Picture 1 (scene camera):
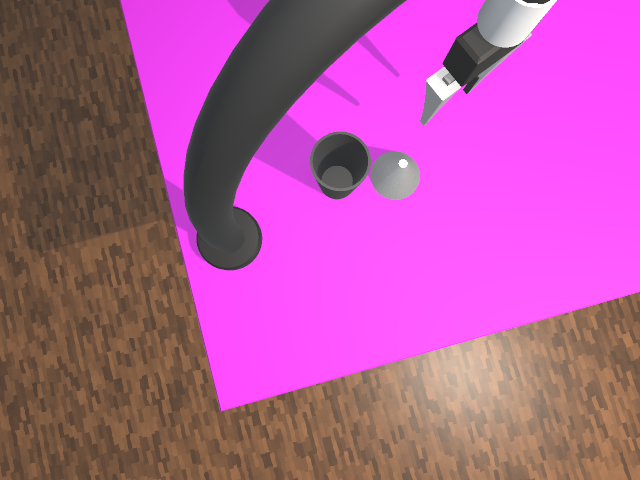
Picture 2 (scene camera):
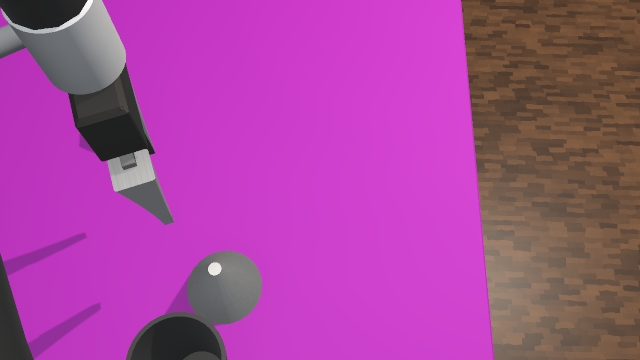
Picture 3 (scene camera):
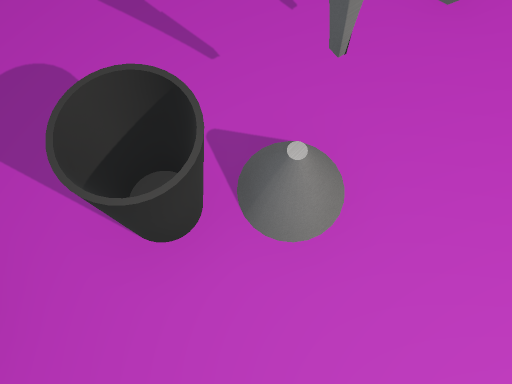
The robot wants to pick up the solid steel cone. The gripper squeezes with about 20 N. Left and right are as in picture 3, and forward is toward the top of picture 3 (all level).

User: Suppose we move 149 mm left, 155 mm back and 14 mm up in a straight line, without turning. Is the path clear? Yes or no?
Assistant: No
